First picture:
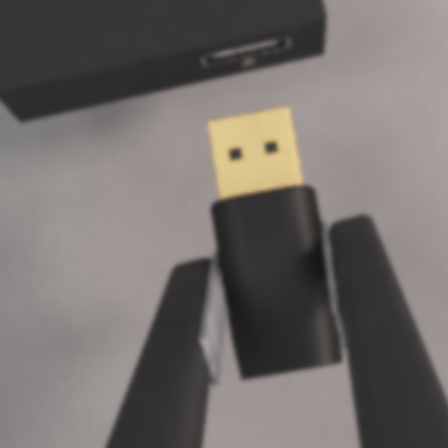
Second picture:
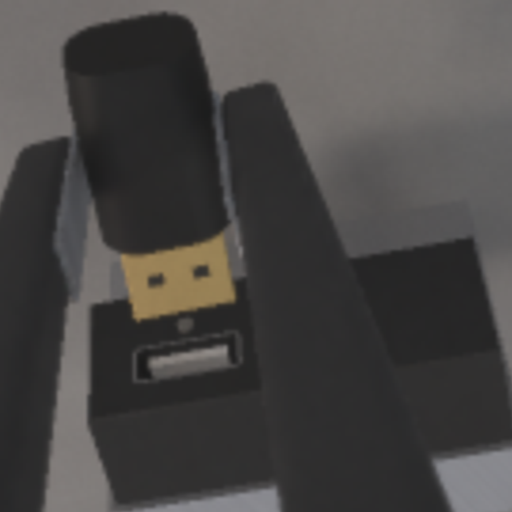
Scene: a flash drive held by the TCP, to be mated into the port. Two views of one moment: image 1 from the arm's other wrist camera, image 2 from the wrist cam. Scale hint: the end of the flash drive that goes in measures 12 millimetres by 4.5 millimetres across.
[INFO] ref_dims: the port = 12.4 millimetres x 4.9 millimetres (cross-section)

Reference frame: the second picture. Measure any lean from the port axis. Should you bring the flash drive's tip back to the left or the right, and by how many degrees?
The right, 3.3°

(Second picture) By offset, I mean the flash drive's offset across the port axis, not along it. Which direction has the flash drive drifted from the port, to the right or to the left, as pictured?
It has drifted to the right.

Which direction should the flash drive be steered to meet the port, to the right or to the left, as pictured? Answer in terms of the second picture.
It should be steered to the left.

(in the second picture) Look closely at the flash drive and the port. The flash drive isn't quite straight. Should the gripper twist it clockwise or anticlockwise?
clockwise

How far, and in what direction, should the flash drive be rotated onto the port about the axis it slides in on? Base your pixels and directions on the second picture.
5.3 degrees clockwise

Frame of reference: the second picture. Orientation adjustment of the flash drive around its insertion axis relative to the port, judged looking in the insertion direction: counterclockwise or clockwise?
clockwise
